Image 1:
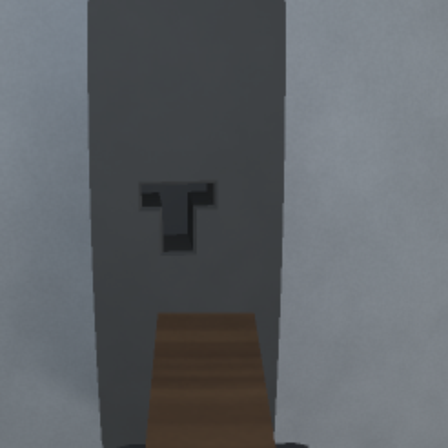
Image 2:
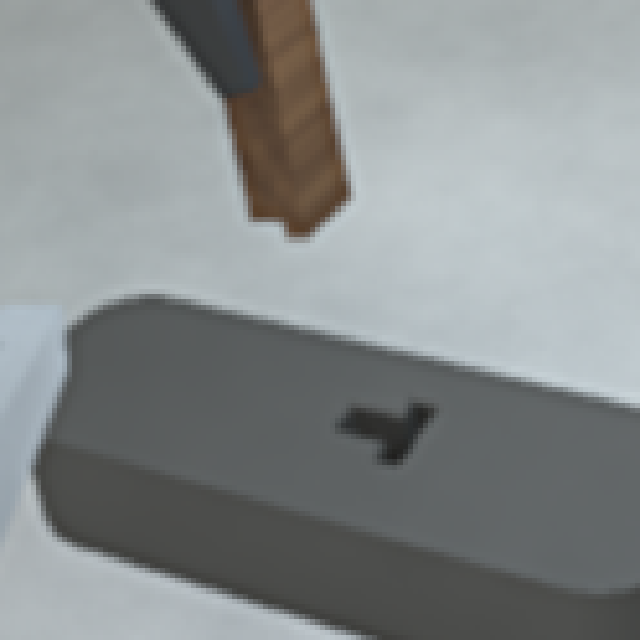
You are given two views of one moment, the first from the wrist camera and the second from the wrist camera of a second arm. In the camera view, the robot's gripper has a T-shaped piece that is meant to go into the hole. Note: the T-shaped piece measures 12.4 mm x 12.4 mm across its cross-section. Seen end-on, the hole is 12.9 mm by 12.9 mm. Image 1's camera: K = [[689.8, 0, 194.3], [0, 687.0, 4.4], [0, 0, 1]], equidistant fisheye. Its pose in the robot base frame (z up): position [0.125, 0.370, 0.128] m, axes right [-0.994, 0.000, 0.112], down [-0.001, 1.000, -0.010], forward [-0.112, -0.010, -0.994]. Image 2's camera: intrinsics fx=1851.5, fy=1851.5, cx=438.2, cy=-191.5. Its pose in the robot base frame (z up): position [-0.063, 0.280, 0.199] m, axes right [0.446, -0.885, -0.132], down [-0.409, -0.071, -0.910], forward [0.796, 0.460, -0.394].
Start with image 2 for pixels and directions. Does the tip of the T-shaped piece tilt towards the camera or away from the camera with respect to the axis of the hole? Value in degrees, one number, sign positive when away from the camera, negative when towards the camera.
-8.7

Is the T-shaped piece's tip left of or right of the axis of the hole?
left

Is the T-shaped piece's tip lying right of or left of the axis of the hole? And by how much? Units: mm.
6.5 mm left

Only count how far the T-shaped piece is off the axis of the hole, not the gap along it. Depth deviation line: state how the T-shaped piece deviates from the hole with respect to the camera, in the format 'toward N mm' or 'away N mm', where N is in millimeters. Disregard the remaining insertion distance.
away 4.5 mm

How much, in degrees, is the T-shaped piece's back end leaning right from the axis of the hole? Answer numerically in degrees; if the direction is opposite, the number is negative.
-1.2
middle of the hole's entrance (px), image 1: (178, 219)
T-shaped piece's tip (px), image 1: (205, 351)
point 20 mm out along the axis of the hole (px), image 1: (190, 257)
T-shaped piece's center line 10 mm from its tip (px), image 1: (206, 396)
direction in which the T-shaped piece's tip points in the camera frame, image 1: [0.00, -0.10, 1.00]
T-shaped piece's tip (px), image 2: (294, 215)
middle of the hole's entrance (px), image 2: (380, 424)
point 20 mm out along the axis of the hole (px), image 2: (360, 316)
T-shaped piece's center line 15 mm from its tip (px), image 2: (273, 119)
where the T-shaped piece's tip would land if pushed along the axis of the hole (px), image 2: (333, 413)
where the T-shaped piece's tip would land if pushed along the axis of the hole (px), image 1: (180, 259)
